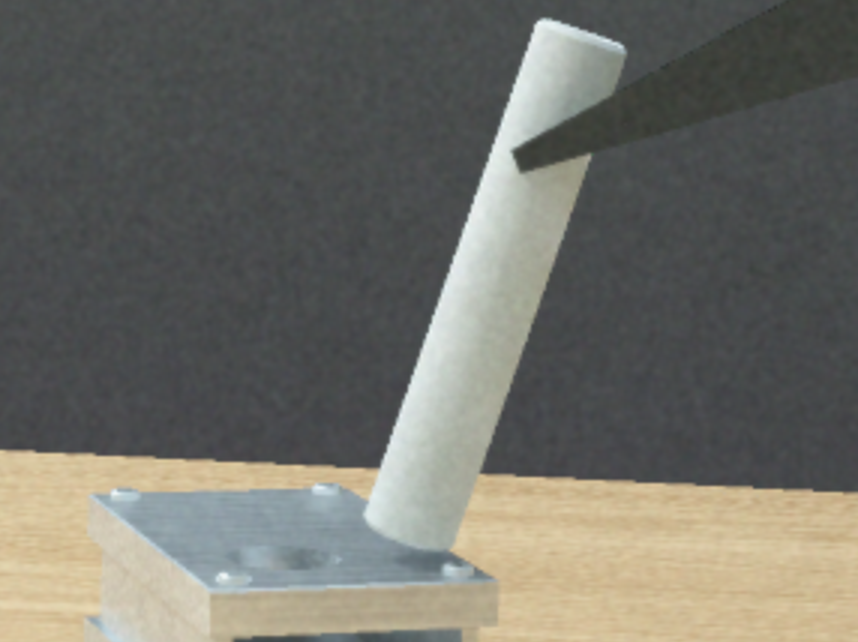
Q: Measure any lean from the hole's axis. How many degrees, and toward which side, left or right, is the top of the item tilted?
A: 16.9 degrees, right

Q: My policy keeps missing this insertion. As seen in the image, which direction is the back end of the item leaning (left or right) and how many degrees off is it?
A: Right, 16.9 degrees

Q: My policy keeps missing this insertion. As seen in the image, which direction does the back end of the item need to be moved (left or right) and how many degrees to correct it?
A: Left, 16.9 degrees

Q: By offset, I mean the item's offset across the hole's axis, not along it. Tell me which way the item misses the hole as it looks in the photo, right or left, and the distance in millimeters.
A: Right, 21 millimeters

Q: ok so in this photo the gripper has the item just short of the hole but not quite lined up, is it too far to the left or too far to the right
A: too far to the right
